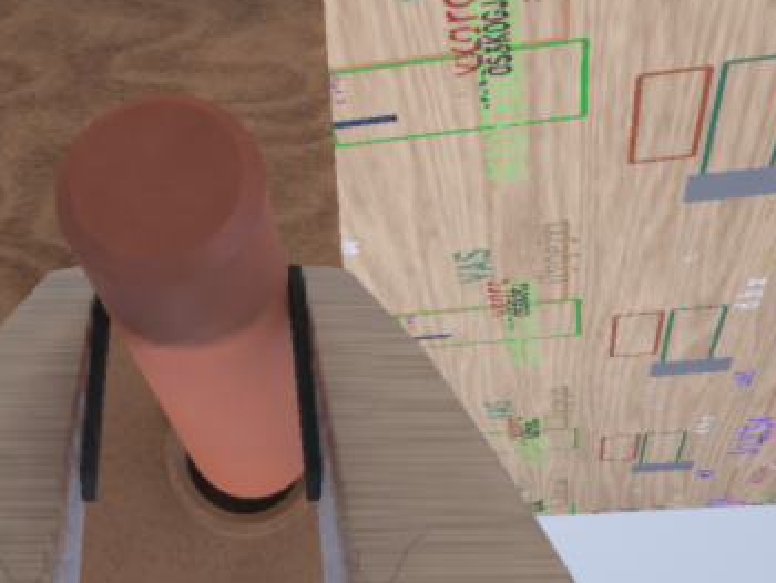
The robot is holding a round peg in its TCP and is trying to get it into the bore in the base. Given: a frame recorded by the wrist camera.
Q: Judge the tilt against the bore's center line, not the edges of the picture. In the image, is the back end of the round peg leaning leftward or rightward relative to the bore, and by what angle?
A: Leftward, 8°
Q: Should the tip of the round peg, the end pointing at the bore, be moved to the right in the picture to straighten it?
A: No
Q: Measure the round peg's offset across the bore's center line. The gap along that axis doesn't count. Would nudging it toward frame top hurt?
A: No
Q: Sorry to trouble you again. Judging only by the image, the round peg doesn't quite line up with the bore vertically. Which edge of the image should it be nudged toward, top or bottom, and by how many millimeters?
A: Top, 2 mm
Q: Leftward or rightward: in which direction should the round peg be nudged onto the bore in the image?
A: Leftward
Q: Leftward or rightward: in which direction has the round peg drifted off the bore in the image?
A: Rightward
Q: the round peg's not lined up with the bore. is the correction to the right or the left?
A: to the left
